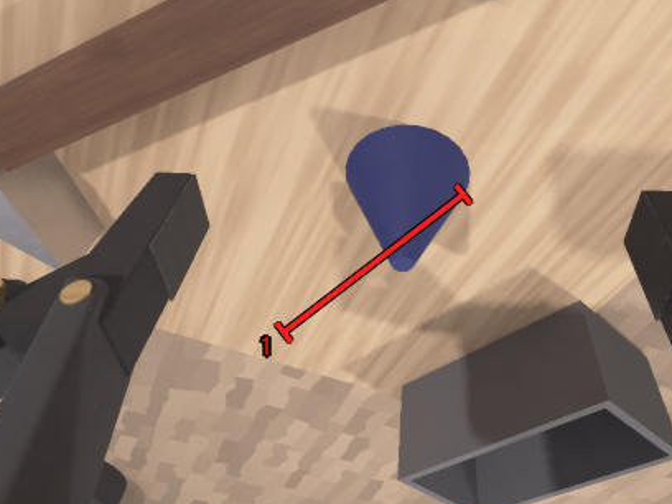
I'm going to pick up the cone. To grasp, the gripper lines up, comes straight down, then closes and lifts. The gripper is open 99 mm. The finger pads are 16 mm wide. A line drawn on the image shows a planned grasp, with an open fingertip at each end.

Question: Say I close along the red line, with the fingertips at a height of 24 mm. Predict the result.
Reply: It's held firmly, and lifts cleanly.
